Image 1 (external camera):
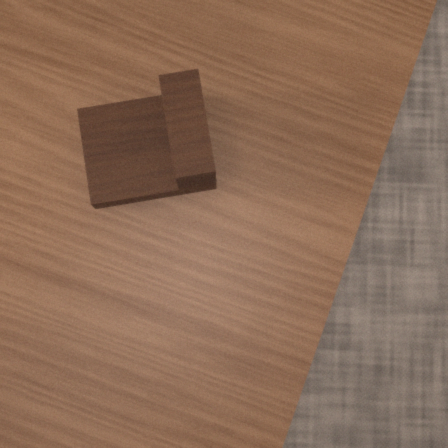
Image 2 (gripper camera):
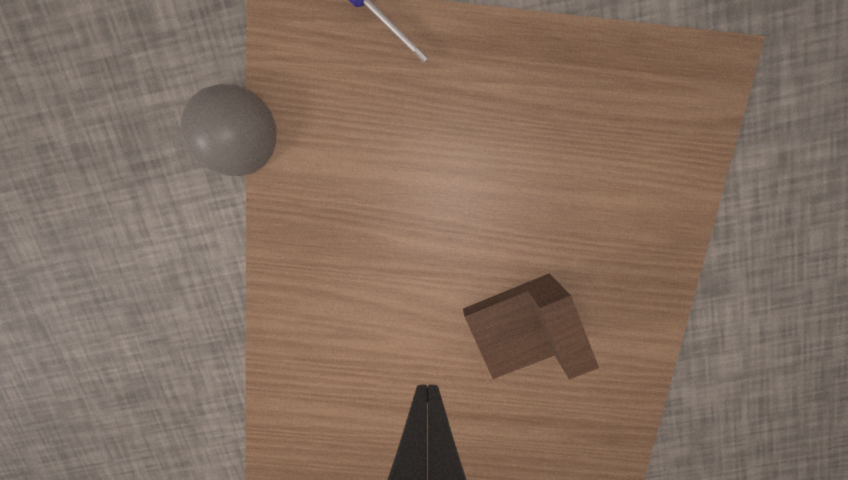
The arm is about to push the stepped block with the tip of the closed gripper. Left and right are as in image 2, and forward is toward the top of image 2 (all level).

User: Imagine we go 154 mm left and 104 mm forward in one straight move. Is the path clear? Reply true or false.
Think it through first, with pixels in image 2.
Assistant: Path of the gripper's tip: (427, 388) to (61, 166)
Height above the table: 135 mm to 135 mm
Nothing is in the way.
Answer: true
